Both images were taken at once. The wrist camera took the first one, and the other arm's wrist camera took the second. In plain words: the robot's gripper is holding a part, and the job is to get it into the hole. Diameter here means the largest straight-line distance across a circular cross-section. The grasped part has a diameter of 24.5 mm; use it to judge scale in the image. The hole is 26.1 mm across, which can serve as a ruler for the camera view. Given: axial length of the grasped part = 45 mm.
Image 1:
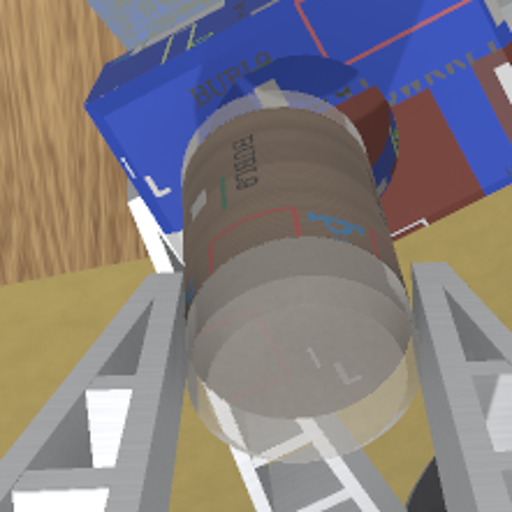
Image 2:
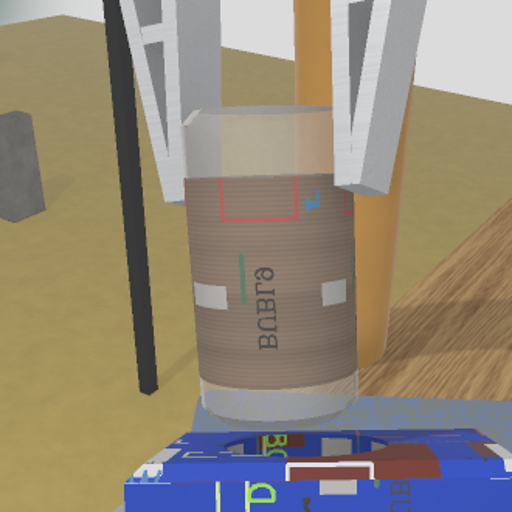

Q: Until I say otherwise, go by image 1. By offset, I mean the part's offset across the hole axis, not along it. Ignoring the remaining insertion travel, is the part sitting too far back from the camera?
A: Yes.
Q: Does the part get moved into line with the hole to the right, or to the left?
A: right
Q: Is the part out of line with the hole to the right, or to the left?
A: left
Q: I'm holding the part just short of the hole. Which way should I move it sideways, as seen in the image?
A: Right.
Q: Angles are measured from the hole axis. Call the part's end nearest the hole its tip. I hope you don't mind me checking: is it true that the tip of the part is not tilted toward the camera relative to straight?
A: No
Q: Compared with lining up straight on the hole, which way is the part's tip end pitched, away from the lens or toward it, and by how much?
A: Toward the lens, 10°
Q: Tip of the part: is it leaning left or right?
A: Left.
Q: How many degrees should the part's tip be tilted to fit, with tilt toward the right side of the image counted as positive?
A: 4°
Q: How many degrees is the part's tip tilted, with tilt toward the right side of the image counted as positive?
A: -4°
